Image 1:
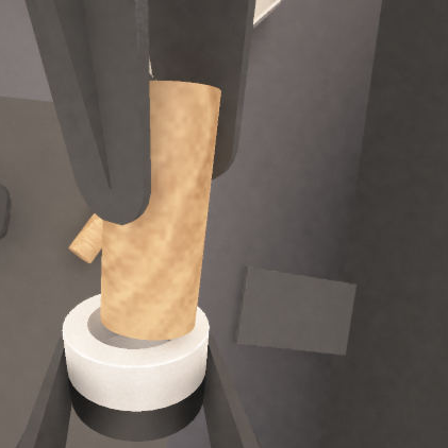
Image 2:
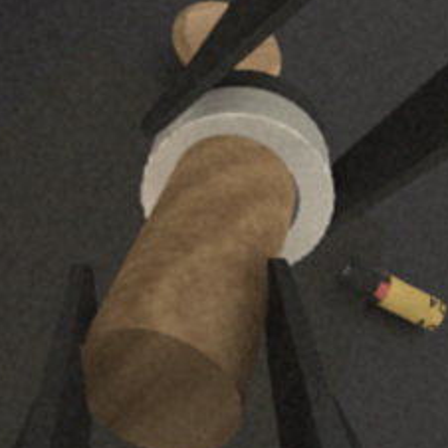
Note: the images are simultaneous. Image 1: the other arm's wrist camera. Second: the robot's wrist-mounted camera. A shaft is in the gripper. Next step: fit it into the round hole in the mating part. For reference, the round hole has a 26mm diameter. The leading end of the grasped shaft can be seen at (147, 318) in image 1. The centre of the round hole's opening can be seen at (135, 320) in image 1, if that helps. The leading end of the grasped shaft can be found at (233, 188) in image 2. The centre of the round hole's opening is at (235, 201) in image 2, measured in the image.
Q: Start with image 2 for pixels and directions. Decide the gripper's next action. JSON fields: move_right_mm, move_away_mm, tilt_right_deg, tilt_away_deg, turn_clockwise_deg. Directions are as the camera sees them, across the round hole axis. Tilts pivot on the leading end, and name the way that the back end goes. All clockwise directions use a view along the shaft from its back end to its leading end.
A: {"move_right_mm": 0.7, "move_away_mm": 4.1, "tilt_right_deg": 9, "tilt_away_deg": -3, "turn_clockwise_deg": 0}
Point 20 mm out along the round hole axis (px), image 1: (133, 252)
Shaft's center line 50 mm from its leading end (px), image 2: (162, 373)
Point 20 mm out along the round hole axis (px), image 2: (230, 258)
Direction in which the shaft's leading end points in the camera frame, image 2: [0.29, -0.52, 0.81]
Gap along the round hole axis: 2 mm
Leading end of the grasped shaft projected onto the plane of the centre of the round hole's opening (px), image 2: (233, 183)
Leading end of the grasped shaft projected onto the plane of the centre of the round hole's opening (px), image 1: (147, 325)

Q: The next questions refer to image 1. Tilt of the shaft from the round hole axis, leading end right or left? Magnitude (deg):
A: Left, 4 degrees

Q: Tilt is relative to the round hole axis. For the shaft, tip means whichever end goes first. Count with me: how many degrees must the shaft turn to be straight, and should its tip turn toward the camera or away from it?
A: 8 degrees, away from the camera.

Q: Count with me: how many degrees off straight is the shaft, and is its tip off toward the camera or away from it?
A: 8 degrees, toward the camera.
